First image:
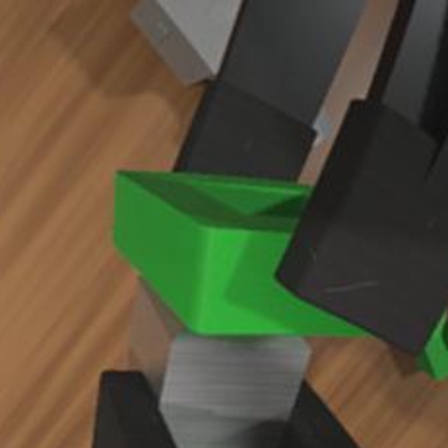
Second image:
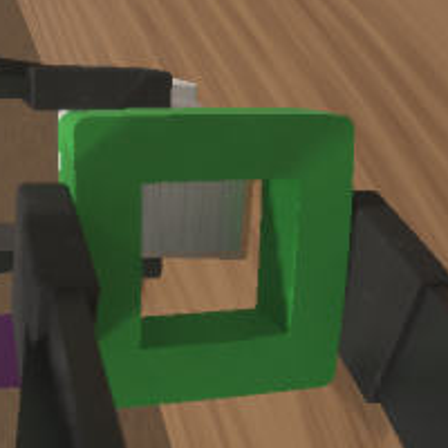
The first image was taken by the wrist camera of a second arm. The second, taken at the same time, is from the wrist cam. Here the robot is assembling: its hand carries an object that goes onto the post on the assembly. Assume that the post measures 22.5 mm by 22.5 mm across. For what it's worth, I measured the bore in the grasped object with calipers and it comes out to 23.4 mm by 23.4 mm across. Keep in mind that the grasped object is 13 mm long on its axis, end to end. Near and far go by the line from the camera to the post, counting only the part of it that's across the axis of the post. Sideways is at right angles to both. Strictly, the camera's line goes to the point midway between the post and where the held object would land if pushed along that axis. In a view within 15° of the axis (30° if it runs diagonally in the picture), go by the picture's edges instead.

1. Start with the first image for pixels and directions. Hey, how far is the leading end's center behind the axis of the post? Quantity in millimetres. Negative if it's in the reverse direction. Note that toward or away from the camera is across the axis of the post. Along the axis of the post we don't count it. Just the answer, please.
3

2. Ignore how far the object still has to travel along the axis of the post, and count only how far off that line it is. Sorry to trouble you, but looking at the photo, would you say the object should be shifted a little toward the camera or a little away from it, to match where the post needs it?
toward

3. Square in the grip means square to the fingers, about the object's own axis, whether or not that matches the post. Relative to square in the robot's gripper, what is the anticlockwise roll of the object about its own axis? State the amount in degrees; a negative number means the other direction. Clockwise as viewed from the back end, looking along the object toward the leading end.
3

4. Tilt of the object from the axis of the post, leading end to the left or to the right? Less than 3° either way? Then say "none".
right

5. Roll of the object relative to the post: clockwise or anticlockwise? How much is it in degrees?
3° anticlockwise

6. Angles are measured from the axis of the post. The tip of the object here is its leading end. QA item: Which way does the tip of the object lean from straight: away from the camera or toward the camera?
The tip leans 4° toward the camera.

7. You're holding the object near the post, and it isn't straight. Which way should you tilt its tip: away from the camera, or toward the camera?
away

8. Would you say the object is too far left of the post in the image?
No
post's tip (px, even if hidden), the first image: (223, 298)
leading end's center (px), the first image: (267, 282)
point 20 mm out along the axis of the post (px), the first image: (246, 175)
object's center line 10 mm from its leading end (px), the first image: (275, 221)
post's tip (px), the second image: (189, 193)
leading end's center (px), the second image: (191, 241)
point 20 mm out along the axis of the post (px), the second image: (223, 223)
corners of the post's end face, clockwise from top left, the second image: (135, 132), (249, 138), (239, 251), (129, 248)
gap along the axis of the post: 3 mm
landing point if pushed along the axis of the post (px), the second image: (187, 236)
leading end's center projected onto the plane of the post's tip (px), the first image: (262, 301)
